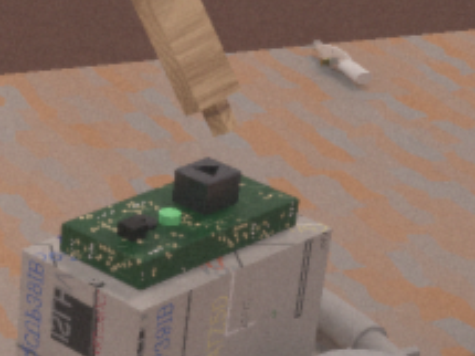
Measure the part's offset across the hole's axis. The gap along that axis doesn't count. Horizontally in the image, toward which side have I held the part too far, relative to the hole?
The right.

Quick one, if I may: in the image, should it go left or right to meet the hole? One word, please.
left

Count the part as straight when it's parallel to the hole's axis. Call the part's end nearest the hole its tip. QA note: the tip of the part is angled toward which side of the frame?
Right

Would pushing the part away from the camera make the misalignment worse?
No

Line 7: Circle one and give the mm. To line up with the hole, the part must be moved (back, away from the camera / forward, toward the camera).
Back, away from the camera, 6 mm

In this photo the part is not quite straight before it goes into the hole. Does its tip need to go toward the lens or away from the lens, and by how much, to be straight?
Away from the lens, 16°
